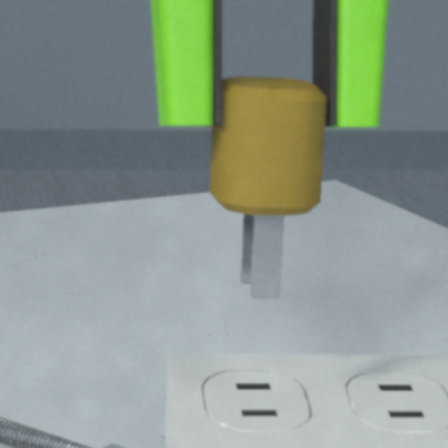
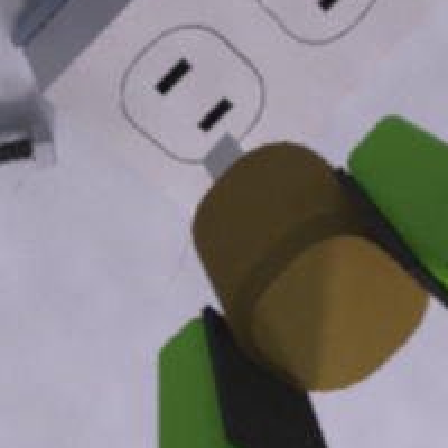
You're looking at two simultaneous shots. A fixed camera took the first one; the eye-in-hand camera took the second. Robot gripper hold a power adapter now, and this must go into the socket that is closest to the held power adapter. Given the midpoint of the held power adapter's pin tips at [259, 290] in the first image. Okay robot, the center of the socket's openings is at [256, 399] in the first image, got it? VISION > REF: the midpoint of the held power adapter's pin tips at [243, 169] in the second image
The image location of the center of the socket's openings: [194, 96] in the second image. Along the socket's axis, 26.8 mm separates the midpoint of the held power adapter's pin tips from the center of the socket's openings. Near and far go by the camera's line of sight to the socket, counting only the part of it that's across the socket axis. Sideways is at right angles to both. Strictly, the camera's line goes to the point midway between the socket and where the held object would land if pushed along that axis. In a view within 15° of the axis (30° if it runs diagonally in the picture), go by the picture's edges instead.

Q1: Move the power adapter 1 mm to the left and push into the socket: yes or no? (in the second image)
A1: No. That move goes the wrong way. Tilt the power adapter's back end 10° further from the camera, pivoting on its tip. Roll it 4° clockwise, as seen from its back end. Shift the power adapter 1 mm to the right. Then guide it straight in.
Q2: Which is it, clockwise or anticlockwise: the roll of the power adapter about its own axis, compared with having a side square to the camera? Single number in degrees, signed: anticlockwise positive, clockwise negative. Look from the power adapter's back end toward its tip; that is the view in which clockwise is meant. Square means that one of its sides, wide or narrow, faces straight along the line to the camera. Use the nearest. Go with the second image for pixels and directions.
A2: 15
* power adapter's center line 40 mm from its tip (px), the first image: [268, 107]
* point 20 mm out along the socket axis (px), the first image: [262, 318]
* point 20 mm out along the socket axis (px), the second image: [233, 145]
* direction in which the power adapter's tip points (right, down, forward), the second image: [-0.10, -0.35, 0.93]
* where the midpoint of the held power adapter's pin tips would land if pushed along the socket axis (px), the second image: [191, 100]
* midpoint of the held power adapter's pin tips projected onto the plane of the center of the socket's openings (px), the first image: [251, 399]
